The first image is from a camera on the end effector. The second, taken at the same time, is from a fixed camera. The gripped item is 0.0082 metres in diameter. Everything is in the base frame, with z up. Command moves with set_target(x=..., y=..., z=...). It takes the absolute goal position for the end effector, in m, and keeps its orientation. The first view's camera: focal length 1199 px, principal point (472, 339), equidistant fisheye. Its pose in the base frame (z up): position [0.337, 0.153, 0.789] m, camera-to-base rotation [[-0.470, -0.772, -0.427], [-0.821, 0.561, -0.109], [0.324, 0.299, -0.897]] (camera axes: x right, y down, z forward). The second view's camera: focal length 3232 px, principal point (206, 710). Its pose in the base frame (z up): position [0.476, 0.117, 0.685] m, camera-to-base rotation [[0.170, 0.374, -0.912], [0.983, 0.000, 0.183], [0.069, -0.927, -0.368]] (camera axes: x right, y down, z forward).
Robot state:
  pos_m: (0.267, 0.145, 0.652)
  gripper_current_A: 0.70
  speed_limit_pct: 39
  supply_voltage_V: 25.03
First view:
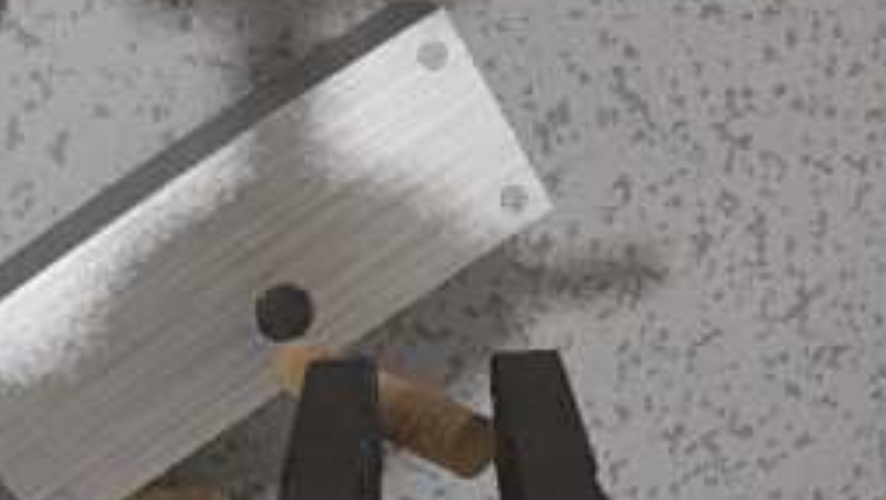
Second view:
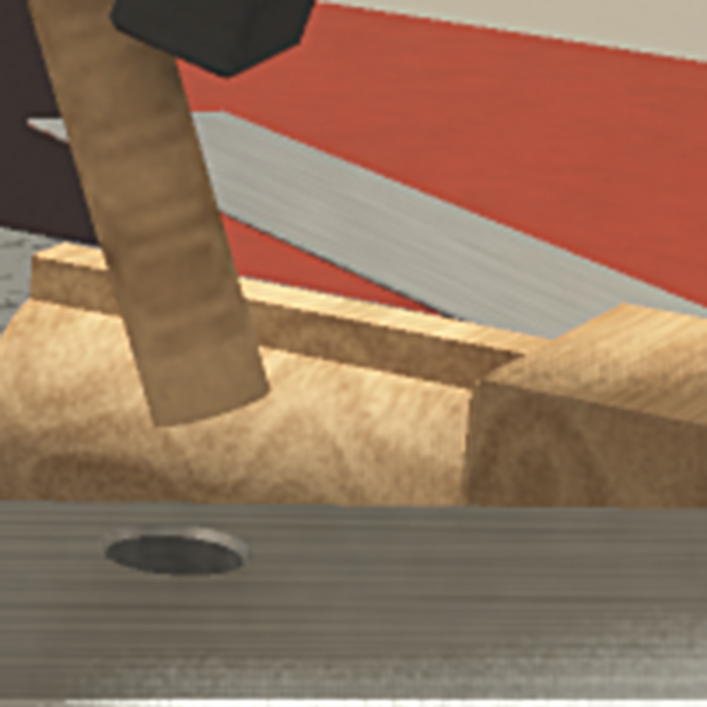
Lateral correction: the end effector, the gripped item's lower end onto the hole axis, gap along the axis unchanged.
set_target(x=0.271, y=0.142, z=0.652)
